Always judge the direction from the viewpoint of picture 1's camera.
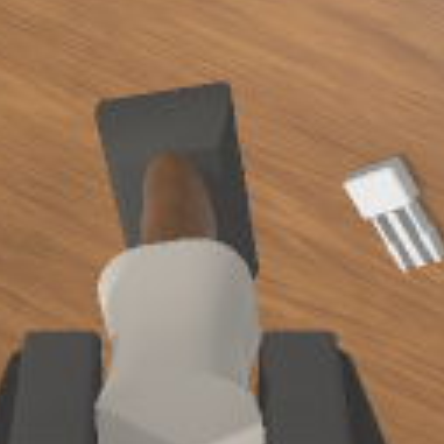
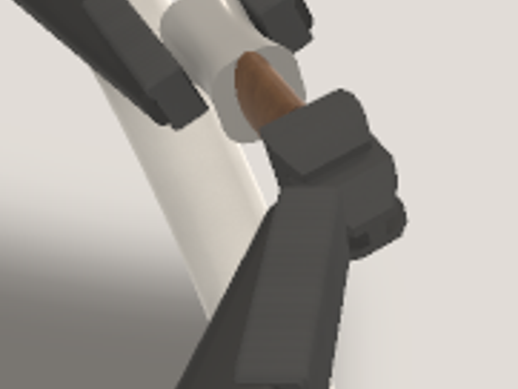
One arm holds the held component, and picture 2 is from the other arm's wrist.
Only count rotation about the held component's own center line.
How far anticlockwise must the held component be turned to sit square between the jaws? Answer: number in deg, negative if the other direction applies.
-10
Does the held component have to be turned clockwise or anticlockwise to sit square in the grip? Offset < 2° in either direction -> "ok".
Clockwise
